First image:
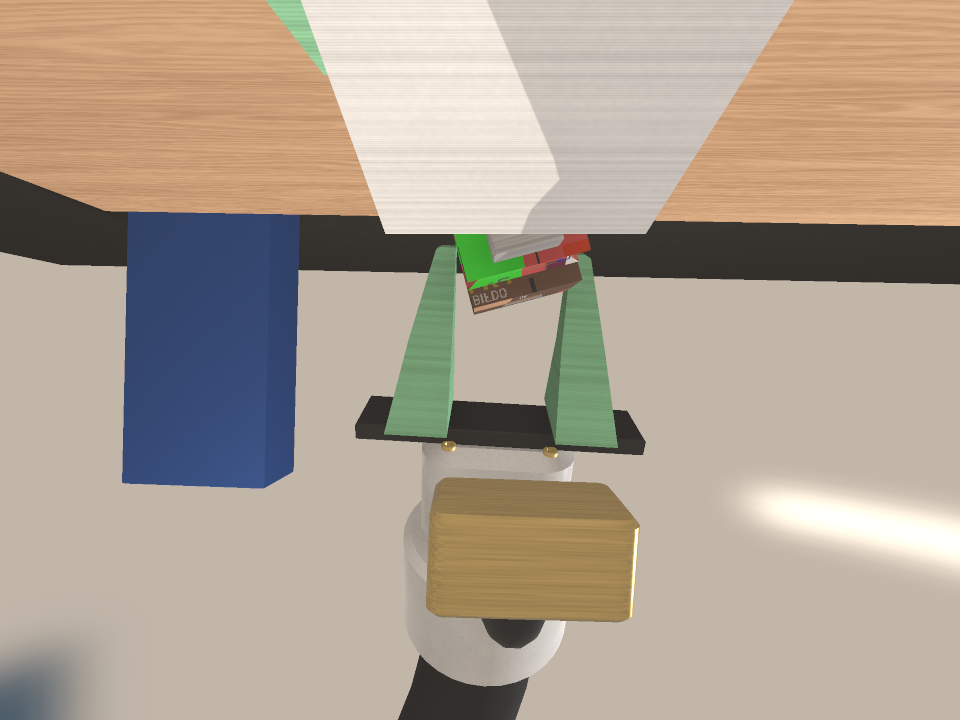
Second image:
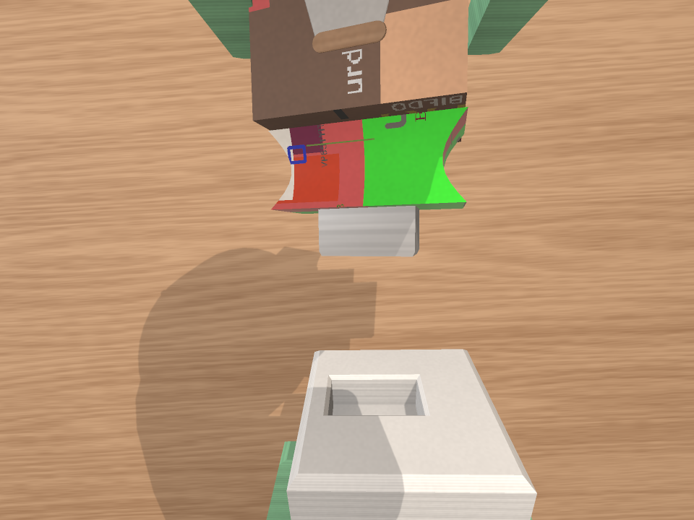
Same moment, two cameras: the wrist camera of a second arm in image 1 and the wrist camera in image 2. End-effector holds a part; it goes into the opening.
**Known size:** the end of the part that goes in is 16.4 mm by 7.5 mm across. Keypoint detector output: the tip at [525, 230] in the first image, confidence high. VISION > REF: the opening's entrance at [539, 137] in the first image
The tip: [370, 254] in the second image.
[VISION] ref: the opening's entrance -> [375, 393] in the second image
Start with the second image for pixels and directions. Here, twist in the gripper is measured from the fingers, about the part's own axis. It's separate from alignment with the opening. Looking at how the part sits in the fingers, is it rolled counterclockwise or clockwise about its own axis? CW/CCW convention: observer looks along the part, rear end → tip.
clockwise
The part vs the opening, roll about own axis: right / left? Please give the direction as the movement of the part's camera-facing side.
left
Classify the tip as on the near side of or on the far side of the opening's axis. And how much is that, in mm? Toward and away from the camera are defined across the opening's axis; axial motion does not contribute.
2 mm to the far side
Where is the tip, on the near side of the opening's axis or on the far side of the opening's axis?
far side
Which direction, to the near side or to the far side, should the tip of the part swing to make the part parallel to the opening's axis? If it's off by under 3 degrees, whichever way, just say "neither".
far side
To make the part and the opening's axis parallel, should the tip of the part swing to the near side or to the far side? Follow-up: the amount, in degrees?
17 degrees to the far side
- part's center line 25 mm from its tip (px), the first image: [515, 255]
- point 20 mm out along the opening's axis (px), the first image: [527, 211]
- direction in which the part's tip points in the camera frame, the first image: [0.01, 0.01, -1.00]
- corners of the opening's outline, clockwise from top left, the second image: [331, 377], [417, 376], [425, 412], [327, 412]
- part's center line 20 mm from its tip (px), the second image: [369, 139]
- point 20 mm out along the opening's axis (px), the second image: [374, 308]
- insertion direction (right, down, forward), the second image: [0.04, 0.93, 0.37]
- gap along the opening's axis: 30 mm
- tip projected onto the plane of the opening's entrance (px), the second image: [371, 387]
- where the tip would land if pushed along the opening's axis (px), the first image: [543, 129]
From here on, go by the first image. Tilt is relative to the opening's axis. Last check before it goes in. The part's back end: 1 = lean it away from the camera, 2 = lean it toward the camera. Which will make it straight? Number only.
2
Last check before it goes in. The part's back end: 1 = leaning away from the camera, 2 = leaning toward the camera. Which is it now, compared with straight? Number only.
1
